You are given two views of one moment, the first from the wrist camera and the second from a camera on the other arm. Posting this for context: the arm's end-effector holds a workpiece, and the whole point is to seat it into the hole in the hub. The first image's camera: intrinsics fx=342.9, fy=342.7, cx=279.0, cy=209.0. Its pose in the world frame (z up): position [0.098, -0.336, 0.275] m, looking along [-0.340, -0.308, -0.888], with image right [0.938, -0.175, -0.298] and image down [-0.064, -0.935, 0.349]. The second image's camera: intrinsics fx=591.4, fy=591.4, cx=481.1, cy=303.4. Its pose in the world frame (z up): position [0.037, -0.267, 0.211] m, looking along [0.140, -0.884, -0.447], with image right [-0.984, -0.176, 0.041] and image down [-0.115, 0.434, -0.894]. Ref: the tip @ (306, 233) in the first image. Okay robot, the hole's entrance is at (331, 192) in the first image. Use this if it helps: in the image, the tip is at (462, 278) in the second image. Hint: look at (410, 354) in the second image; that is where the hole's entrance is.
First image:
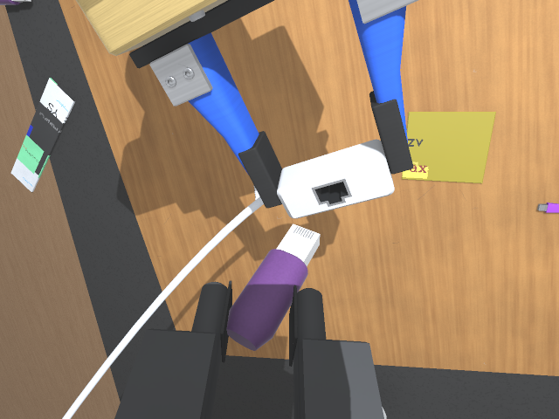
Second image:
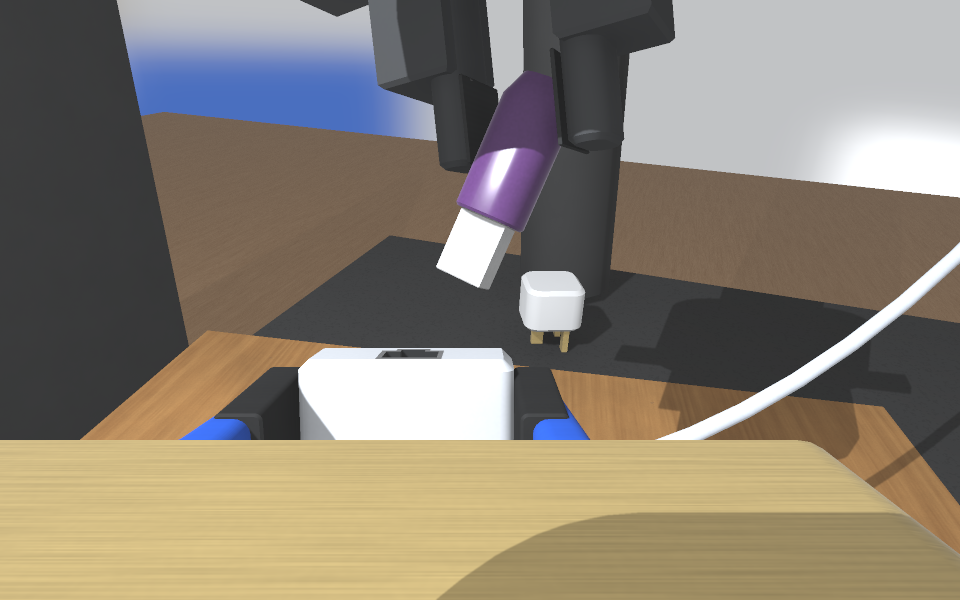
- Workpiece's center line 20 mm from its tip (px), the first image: (282, 273)

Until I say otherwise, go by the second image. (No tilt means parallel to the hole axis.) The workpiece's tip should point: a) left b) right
b

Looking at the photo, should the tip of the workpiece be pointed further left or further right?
It should be pointed further right.
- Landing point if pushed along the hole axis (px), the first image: (309, 206)

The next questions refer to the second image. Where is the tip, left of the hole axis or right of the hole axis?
Right

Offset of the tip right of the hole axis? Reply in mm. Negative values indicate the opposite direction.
11.9

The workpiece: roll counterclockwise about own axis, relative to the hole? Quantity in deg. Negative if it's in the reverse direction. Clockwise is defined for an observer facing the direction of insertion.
-23
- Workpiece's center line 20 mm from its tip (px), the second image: (497, 198)
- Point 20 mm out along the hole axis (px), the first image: (330, 224)
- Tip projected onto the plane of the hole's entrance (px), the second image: (462, 351)
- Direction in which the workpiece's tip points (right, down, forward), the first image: [0.48, -0.67, 0.56]
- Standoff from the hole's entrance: 16.8 mm

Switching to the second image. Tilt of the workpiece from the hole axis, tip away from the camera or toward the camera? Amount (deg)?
Away, 2°

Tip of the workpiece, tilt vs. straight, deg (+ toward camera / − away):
-2°

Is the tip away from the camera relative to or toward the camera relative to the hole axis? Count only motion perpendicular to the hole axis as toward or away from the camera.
Away
